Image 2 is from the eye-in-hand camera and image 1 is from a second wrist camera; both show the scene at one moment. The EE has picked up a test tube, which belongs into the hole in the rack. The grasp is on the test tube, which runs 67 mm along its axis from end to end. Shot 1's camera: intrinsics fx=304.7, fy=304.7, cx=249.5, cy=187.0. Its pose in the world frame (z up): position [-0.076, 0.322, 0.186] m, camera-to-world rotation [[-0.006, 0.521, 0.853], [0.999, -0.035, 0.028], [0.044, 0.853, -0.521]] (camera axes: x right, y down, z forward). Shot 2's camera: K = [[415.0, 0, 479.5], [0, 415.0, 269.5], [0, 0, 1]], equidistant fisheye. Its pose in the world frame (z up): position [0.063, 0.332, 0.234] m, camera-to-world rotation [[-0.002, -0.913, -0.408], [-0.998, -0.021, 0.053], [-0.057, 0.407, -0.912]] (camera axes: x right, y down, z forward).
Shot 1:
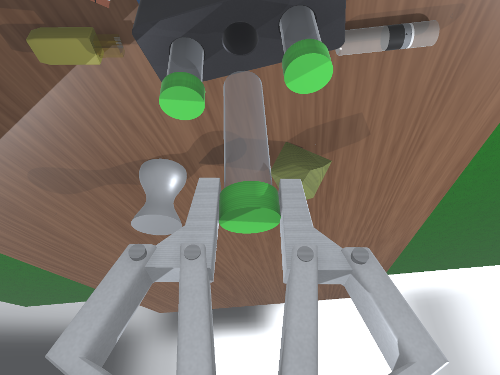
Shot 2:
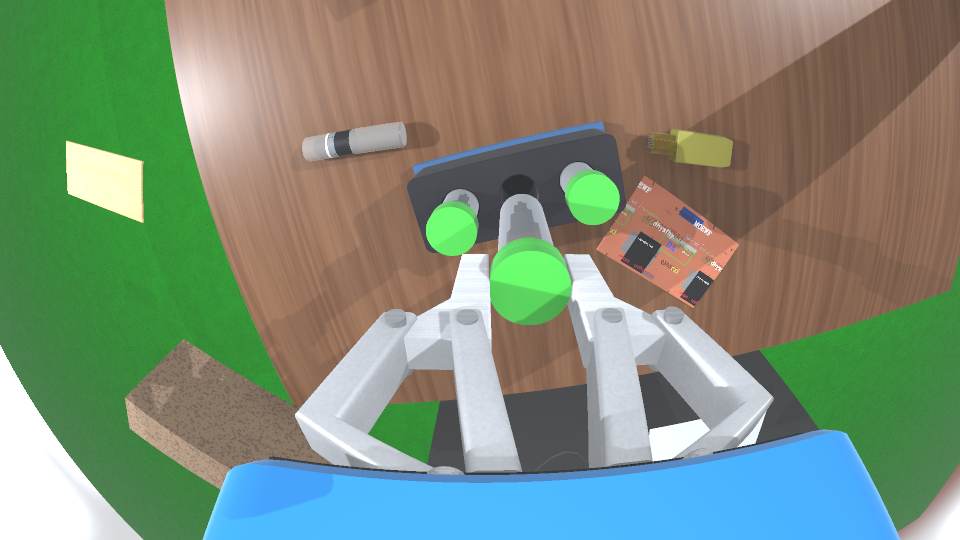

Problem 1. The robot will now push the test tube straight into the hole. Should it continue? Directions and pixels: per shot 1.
Yes. It's lined up and straight, so slide it straight in.
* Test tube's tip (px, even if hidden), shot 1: (242, 85)
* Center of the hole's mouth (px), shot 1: (240, 39)
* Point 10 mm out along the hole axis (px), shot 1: (240, 52)
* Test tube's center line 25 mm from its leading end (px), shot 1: (245, 127)
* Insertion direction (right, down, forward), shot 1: [-0.04, -0.85, 0.52]
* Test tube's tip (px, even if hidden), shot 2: (521, 214)
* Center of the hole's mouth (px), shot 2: (519, 193)
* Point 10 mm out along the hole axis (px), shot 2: (519, 198)
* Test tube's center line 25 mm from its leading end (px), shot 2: (524, 234)
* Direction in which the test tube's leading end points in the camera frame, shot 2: [0.06, -0.40, 0.91]
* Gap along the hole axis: 34 mm
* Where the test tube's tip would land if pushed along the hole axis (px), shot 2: (518, 194)
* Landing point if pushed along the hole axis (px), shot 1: (240, 39)
